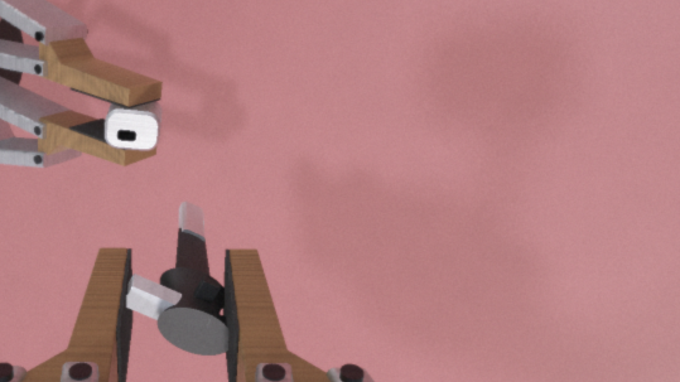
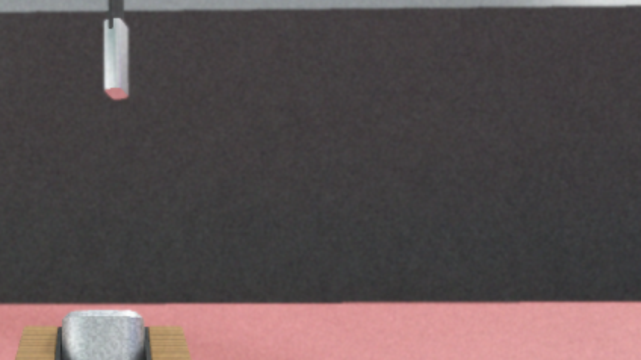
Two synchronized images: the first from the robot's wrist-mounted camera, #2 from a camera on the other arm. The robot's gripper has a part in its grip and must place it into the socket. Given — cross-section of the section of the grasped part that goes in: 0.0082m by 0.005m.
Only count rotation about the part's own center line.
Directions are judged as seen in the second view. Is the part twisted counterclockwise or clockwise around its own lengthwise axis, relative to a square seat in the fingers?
counterclockwise
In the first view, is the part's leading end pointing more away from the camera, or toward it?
away
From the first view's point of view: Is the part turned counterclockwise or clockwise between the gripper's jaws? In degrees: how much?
27° clockwise
